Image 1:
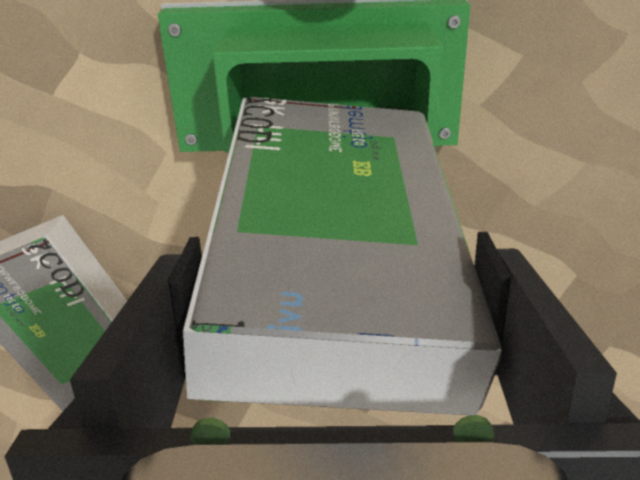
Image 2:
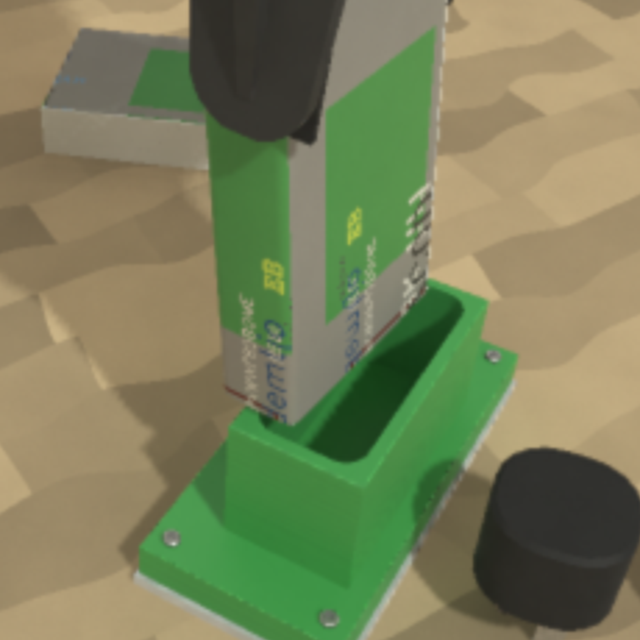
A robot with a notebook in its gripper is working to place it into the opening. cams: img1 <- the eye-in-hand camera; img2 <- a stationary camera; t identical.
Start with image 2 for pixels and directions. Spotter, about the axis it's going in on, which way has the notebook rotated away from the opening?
Clockwise

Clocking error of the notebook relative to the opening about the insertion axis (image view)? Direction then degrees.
CW 7 deg

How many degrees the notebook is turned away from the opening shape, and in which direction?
7° clockwise

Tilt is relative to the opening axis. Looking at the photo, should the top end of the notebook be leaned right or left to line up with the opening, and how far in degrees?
Right, 5°

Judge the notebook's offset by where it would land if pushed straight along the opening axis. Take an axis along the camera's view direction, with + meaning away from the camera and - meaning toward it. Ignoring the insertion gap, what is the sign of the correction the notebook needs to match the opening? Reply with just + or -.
-

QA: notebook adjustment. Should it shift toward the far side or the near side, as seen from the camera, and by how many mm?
Near side, 2 mm

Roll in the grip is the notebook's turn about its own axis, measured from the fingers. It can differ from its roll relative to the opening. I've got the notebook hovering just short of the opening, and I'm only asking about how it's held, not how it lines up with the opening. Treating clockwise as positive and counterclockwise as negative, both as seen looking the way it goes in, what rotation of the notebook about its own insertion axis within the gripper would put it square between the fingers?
-7°

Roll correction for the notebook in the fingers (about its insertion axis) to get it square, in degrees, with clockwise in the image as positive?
-7°

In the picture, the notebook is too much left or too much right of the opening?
Too much left

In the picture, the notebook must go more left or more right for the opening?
More right
